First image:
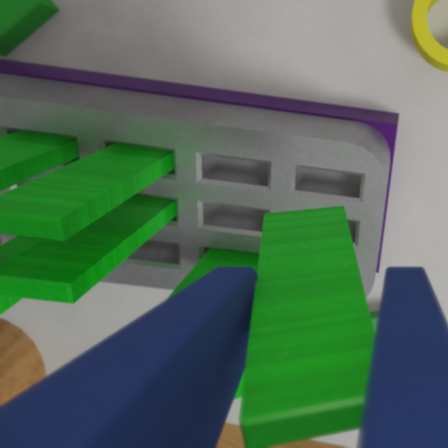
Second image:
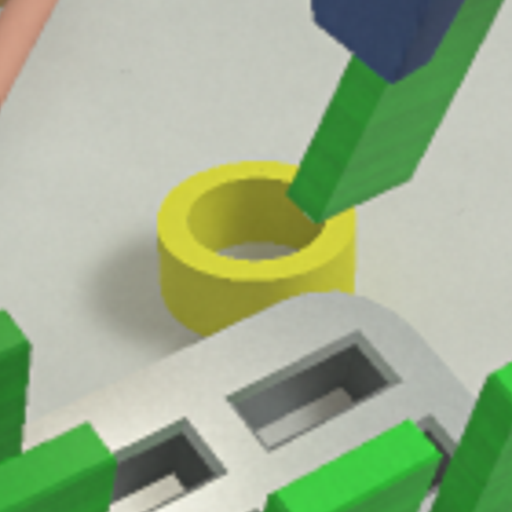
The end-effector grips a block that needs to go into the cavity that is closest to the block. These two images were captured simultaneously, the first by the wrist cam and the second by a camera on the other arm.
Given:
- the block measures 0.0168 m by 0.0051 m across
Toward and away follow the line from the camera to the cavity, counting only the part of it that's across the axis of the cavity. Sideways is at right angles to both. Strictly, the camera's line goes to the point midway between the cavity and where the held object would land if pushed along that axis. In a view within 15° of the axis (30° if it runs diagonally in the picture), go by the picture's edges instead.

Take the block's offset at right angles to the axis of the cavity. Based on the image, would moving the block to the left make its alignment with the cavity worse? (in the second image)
Yes

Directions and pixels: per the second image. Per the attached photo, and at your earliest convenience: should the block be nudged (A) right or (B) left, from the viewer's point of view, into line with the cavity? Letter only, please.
A

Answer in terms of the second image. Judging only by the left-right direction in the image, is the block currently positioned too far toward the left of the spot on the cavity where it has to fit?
Yes

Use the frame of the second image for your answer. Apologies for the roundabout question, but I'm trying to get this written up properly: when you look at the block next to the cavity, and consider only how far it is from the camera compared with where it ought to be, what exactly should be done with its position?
Move it closer to the camera

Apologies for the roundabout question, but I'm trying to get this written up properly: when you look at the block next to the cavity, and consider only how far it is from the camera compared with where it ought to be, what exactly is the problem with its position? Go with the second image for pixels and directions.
It's too far from the camera

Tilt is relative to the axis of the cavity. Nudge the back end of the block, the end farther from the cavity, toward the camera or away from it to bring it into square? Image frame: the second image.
Toward the camera

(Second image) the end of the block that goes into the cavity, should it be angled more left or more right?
right

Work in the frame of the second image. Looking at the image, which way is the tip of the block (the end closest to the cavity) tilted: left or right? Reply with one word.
left

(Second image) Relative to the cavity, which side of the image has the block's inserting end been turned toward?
Left

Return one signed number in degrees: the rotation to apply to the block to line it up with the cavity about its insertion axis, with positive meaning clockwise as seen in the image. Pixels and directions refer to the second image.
8

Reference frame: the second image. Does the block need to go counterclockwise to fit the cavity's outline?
No

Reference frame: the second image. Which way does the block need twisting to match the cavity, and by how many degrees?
Clockwise, 8°
